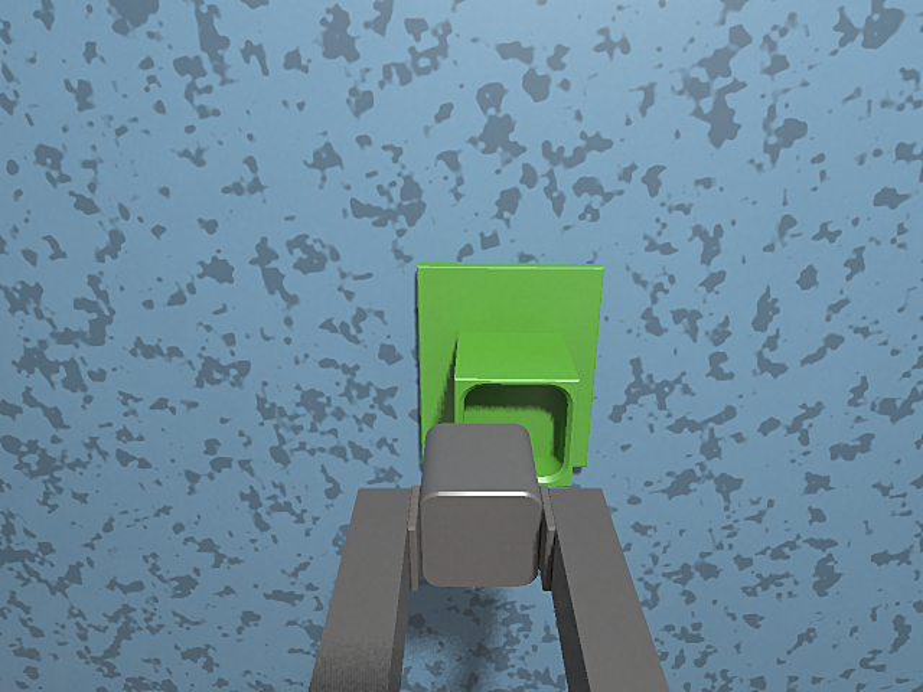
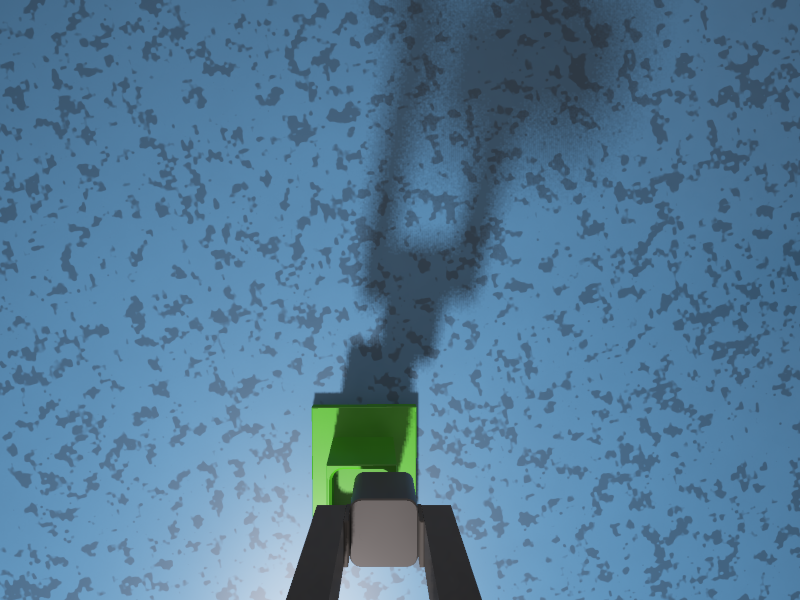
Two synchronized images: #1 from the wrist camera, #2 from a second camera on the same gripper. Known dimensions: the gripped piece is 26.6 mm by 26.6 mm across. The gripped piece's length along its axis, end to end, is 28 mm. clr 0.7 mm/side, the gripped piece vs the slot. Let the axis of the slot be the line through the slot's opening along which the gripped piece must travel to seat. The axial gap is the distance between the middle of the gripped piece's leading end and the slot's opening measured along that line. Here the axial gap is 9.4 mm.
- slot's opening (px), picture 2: (361,499)
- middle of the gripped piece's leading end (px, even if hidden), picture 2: (383,500)

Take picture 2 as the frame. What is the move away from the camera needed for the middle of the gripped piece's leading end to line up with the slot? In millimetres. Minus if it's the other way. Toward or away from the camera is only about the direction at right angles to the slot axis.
3.9
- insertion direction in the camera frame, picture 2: [-0.03, -0.06, 1.00]
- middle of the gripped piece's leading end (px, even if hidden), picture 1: (477,465)
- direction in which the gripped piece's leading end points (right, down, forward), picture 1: [0.00, -0.41, 0.91]
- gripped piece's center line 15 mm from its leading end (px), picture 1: (478,503)
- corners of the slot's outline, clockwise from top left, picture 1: (463,387), (569,388), (563,479), (463,478)

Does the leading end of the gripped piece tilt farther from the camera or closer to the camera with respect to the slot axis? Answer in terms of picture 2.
farther

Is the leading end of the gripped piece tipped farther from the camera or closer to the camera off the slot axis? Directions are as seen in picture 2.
farther
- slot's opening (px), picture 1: (514,435)

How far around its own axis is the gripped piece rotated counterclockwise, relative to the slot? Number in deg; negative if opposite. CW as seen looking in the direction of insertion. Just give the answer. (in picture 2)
0

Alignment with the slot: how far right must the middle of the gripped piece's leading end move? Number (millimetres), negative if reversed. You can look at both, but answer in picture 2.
-10.2

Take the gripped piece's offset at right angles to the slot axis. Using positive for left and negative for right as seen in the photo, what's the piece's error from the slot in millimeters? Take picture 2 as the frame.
-10.2 mm
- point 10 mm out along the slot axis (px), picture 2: (361,510)
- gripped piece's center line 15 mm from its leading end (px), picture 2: (383,516)
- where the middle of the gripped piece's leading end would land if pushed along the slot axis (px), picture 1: (477,447)
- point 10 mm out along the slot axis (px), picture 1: (517,454)
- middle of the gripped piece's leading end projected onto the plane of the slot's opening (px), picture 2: (383,490)
